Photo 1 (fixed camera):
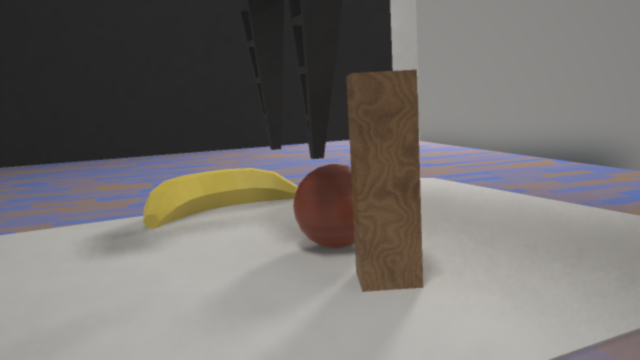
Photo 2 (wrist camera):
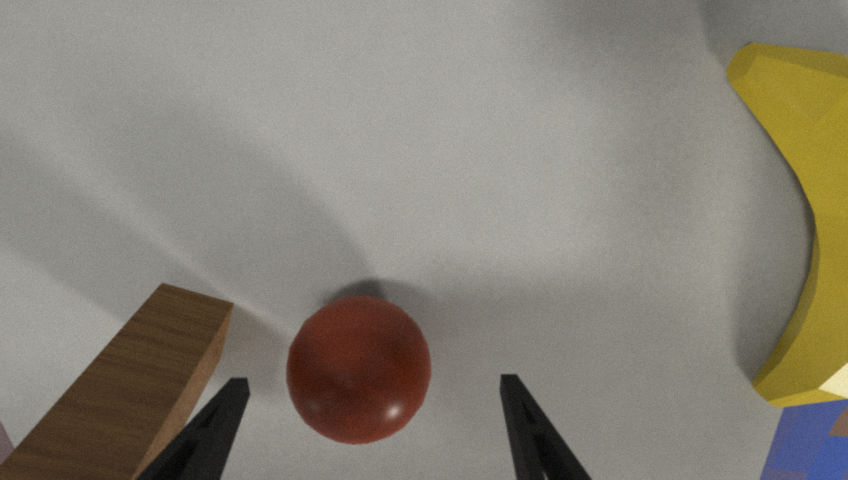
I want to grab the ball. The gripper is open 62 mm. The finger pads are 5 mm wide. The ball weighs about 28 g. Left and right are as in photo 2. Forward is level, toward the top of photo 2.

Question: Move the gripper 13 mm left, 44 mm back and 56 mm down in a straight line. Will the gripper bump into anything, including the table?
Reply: Yes
